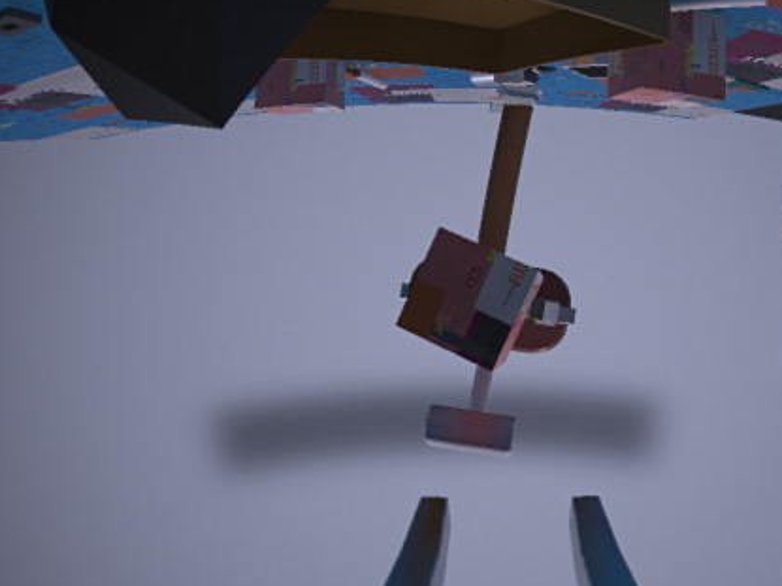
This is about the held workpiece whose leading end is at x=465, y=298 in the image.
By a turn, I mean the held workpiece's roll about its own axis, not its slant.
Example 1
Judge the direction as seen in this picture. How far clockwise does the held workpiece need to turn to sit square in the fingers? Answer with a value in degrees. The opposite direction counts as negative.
-16

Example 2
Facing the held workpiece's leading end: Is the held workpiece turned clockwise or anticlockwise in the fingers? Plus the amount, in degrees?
Clockwise, 16°

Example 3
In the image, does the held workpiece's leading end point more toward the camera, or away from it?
Toward

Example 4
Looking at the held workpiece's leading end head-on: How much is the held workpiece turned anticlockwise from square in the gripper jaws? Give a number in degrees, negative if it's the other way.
-16
